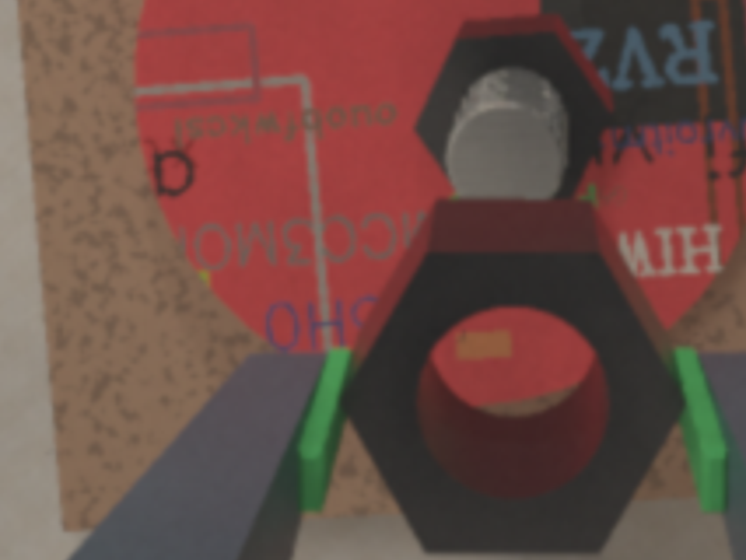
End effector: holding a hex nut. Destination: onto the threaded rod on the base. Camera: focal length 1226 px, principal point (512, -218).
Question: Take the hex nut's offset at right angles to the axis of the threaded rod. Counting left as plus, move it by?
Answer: 3.7 mm
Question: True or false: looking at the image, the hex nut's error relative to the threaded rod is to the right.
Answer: True
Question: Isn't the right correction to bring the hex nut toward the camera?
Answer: Yes
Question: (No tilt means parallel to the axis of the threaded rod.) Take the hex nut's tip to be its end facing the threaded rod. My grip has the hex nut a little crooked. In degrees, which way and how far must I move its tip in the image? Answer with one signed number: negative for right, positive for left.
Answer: -3°
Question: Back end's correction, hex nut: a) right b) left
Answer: b
